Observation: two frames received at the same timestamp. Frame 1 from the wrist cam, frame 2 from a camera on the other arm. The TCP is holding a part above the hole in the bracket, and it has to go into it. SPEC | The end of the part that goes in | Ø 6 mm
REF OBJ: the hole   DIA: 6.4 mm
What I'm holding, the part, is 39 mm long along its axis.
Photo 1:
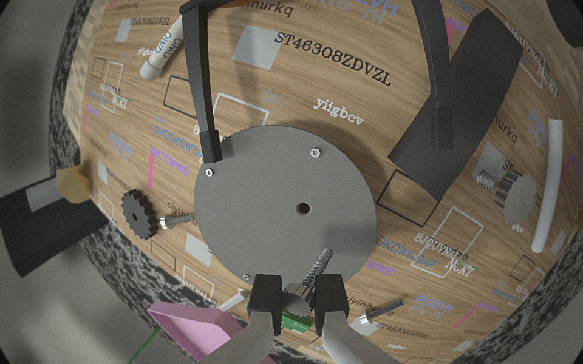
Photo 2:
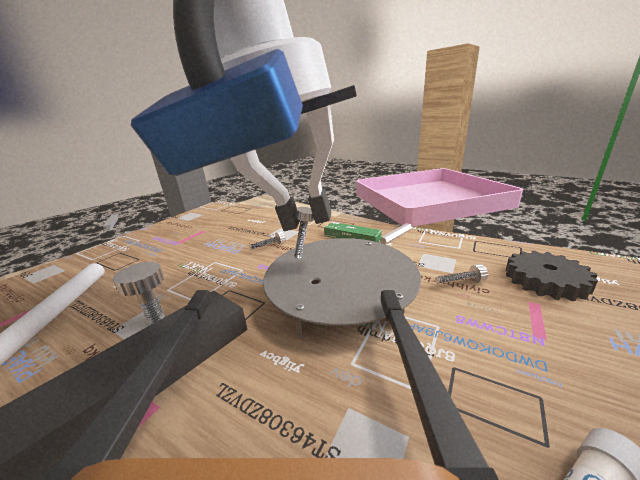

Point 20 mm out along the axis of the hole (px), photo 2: (313, 256)
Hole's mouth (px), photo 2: (315, 280)
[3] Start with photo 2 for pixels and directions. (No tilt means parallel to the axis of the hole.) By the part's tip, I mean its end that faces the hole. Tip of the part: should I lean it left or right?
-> Right.
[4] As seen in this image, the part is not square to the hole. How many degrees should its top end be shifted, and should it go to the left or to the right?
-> 15 degrees, to the left
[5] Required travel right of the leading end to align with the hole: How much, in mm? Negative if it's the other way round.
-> 11
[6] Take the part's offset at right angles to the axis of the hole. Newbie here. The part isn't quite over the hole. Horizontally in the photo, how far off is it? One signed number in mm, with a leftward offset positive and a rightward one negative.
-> +11 mm
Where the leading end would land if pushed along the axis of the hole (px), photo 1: (330, 242)
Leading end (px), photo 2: (297, 256)
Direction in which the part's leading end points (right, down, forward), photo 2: [-0.19, 0.89, 0.42]
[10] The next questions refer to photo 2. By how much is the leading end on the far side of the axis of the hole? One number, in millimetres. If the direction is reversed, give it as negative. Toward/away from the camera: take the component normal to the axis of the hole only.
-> 22
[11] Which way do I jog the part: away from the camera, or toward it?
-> toward
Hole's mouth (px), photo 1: (303, 209)
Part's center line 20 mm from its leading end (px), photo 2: (301, 233)
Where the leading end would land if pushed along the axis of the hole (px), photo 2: (298, 266)
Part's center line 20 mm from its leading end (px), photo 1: (313, 276)
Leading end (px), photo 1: (329, 252)
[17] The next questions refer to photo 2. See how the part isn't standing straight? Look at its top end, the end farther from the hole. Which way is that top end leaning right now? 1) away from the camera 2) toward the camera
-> 2
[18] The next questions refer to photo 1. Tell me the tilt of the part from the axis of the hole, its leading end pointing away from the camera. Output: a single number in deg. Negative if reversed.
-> -4
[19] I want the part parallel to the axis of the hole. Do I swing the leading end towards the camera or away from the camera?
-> Away
